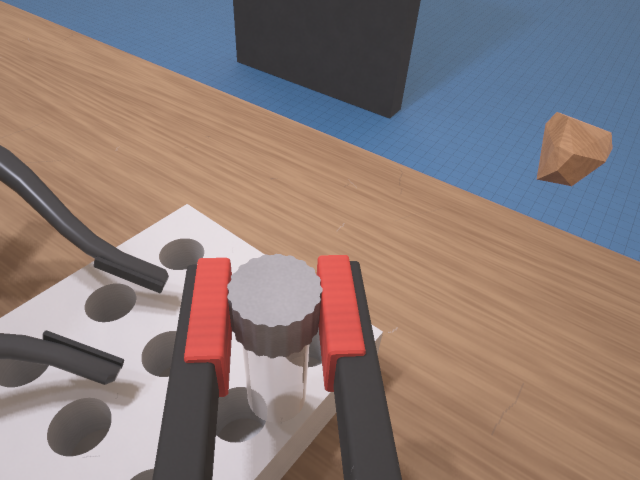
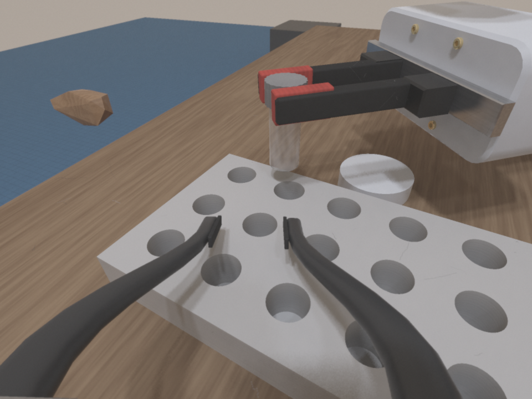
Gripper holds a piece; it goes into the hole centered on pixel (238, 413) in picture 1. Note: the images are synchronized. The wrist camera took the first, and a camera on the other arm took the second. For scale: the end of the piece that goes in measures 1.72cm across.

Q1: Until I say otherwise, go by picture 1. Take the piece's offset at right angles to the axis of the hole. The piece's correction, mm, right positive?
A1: -11.9 mm
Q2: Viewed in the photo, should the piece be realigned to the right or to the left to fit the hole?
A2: Left
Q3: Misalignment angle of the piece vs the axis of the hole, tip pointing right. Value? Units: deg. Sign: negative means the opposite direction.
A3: 0
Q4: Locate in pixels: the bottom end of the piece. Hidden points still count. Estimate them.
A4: (277, 396)
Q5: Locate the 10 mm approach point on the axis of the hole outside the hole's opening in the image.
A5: (236, 397)
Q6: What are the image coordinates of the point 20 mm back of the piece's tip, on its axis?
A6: (276, 359)
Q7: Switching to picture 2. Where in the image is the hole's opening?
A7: (289, 190)
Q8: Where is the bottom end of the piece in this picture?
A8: (284, 164)
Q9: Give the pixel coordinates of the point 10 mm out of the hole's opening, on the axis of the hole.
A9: (289, 175)
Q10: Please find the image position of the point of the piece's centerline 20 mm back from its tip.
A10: (284, 133)
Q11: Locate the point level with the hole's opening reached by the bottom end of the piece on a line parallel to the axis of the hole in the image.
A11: (283, 178)
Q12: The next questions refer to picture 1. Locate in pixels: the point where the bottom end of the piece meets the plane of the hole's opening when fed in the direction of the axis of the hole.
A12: (277, 412)
